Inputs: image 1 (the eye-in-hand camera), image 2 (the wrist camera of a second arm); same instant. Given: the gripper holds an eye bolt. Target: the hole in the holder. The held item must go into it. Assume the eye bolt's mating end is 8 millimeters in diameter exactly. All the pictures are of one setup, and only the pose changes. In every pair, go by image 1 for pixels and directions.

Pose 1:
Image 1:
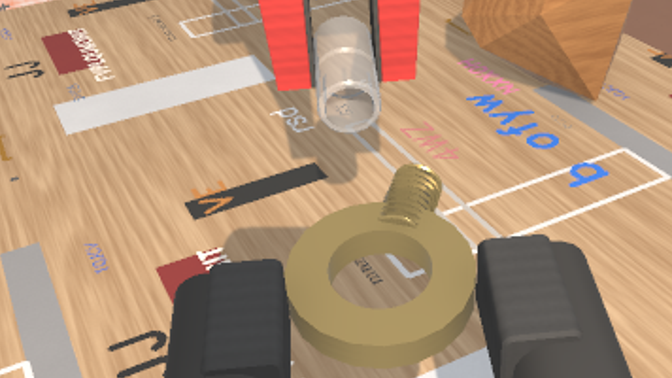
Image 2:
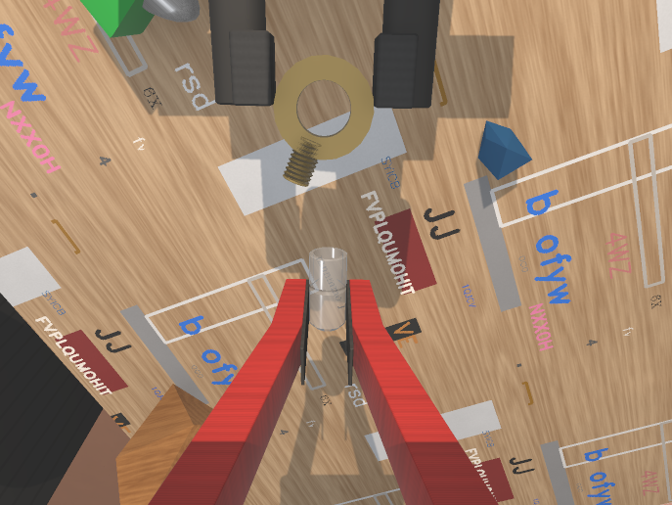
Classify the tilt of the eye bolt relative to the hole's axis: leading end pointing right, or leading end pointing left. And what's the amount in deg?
right, 22°

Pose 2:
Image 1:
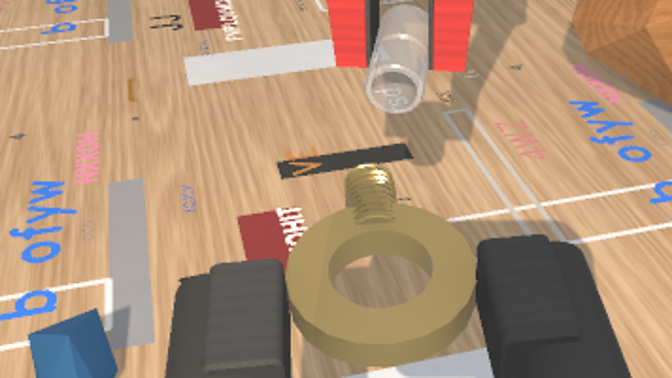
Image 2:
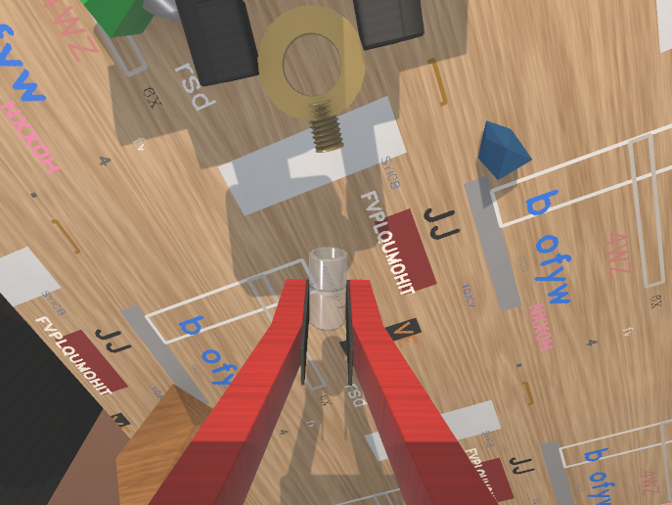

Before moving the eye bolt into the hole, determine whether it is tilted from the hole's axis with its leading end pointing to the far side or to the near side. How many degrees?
far side, 3°

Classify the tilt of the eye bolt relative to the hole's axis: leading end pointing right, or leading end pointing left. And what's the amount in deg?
left, 13°

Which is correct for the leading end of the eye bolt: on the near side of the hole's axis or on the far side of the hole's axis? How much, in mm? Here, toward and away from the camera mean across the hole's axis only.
near side, 4.4 mm

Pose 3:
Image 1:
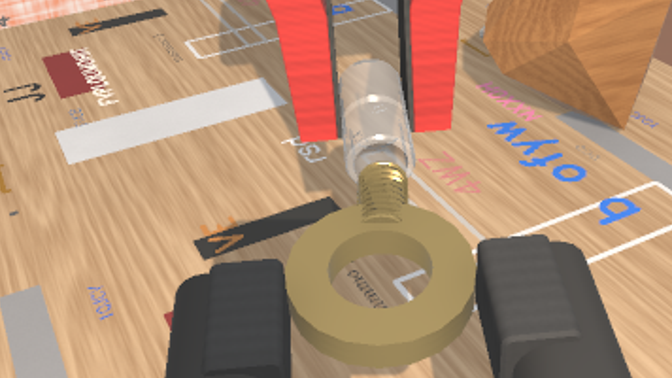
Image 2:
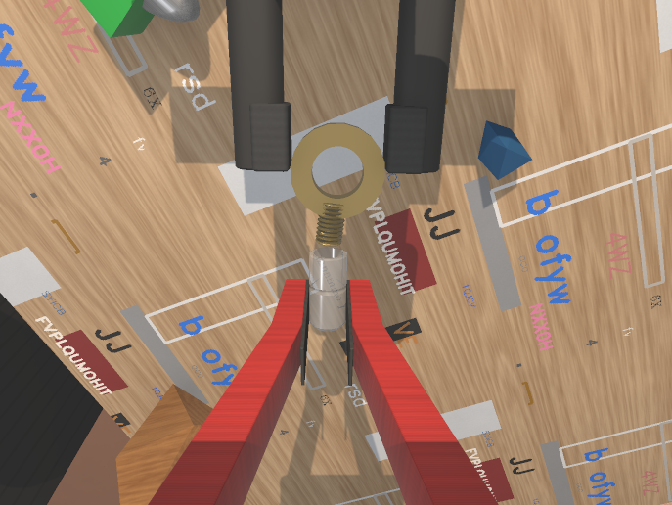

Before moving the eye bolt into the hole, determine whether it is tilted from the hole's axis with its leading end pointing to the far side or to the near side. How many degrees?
0°

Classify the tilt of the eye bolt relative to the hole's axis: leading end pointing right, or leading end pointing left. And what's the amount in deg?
right, 6°

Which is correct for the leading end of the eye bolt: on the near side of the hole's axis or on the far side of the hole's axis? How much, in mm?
far side, 0.2 mm

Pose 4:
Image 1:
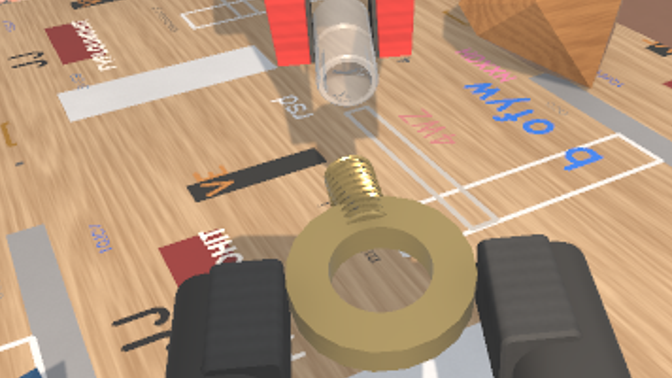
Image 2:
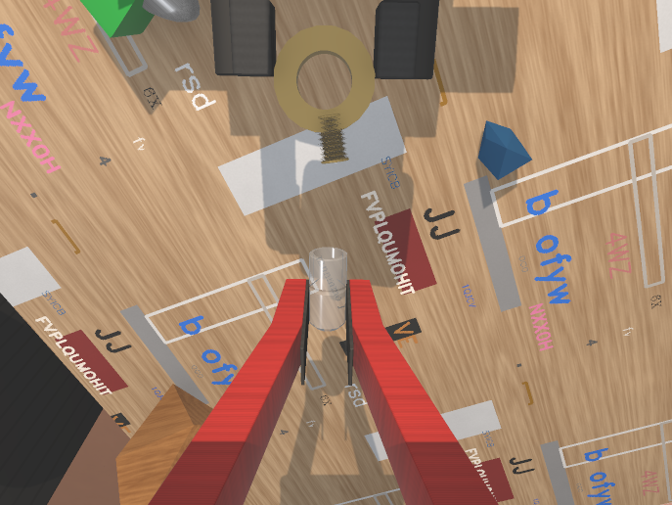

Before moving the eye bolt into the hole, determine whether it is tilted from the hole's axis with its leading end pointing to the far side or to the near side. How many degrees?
near side, 7°

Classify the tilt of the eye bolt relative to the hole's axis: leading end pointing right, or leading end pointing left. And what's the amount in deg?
left, 8°

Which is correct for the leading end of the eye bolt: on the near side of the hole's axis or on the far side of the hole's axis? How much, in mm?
near side, 1.7 mm

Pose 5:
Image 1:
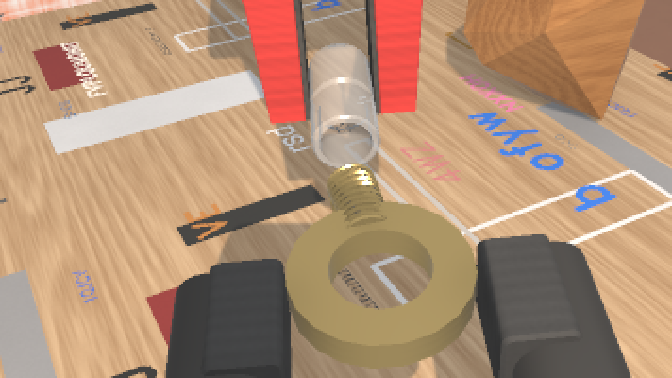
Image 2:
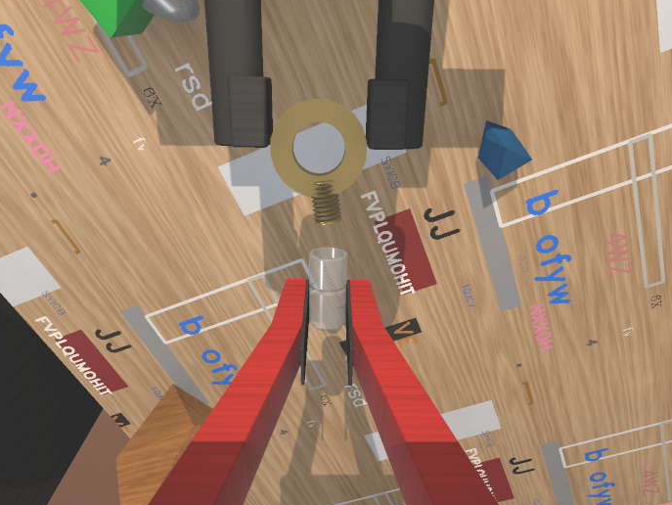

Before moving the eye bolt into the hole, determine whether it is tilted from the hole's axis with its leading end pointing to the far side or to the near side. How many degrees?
near side, 1°

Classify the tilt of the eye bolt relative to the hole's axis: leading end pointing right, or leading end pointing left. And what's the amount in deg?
left, 8°

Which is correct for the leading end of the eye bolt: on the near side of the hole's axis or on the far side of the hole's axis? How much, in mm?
0.0 mm

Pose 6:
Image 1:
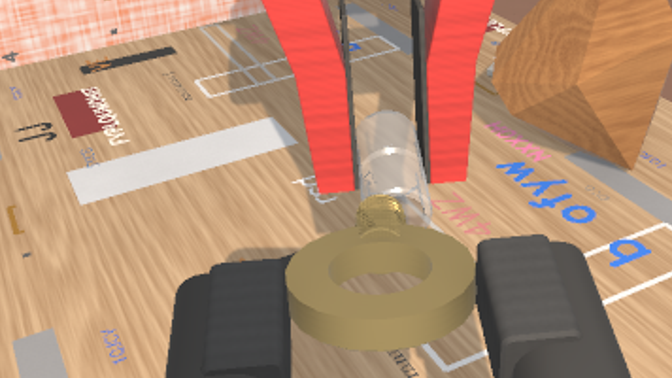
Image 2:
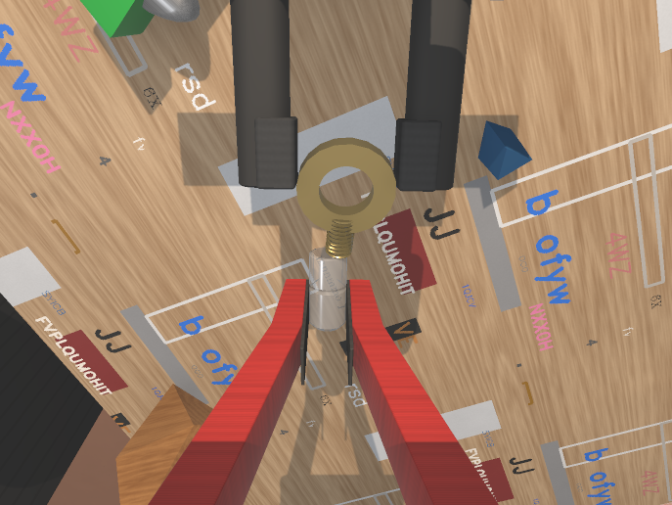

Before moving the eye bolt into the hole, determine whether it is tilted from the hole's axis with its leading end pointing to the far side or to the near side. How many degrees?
far side, 15°

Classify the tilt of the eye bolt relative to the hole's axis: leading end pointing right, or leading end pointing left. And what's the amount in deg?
right, 3°

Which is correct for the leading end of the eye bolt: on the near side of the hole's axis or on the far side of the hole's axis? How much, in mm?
near side, 1.8 mm
